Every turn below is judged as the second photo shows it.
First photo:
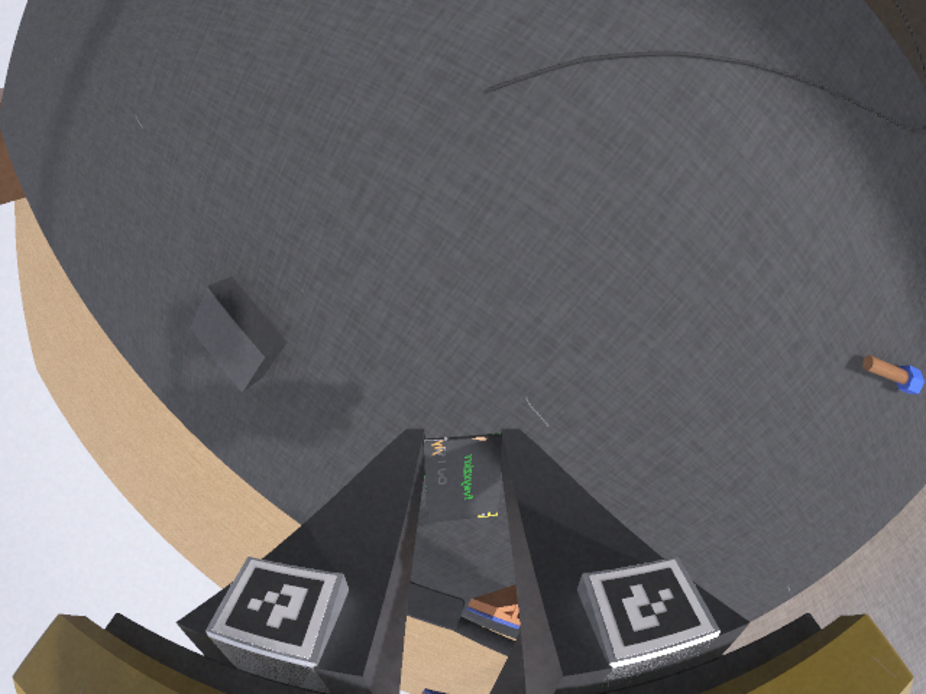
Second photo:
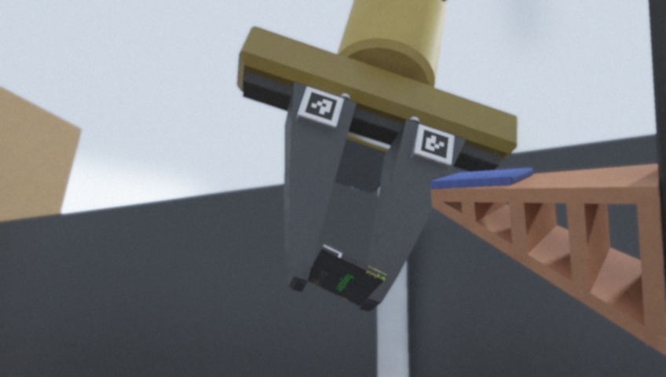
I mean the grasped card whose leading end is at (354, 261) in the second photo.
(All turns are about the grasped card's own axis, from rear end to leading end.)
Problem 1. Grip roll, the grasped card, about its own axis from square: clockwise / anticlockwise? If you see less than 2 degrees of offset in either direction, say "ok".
clockwise
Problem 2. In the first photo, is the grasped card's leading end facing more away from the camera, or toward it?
away
